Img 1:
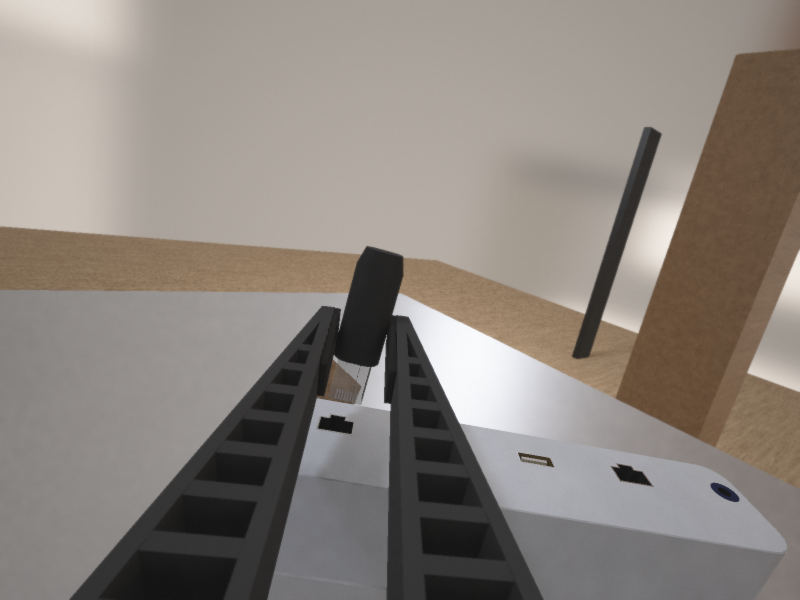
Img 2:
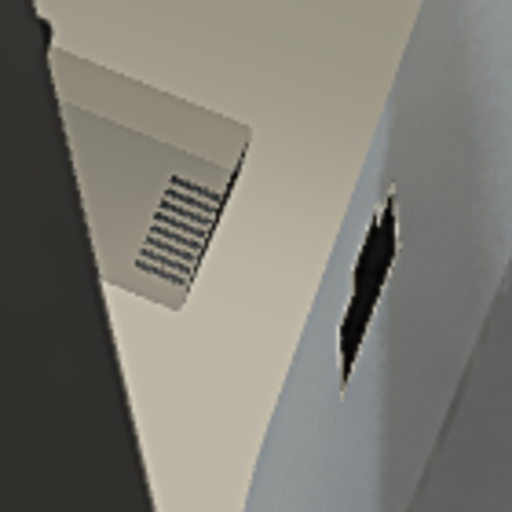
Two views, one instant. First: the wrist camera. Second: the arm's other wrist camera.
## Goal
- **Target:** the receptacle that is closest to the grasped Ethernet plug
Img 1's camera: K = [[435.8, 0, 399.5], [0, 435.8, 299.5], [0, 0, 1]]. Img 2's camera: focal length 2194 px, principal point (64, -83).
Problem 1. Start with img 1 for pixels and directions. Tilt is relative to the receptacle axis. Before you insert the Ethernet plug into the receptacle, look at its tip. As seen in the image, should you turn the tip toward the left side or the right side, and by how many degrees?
The right side, 5 degrees
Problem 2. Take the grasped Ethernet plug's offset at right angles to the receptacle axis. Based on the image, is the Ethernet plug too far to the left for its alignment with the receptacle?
No
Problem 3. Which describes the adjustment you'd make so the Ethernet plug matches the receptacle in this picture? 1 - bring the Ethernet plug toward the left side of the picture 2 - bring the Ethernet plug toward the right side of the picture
1
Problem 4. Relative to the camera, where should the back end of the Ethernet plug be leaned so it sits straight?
Toward the camera
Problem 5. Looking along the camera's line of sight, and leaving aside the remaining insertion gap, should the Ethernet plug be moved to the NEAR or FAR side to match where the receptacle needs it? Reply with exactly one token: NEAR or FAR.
NEAR
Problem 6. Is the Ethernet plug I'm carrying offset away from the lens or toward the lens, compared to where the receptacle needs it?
It's offset away from the lens.
